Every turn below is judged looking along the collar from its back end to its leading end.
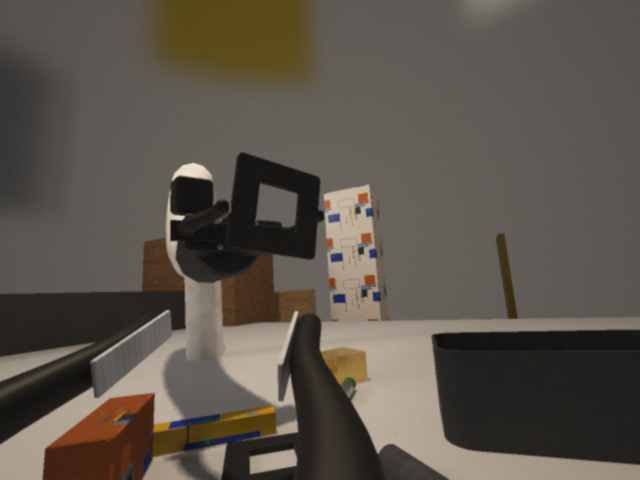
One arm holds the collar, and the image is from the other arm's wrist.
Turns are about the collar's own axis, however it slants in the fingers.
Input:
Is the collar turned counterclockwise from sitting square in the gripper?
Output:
yes
